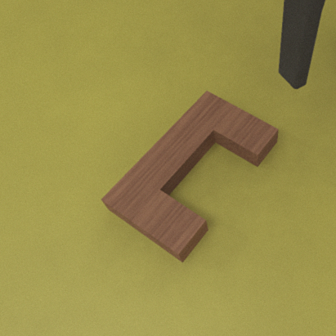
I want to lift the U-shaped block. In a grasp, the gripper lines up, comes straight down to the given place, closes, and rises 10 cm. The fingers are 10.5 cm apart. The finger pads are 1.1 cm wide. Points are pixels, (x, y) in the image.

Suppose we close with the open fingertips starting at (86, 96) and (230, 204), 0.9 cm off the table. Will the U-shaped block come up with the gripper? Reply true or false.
true
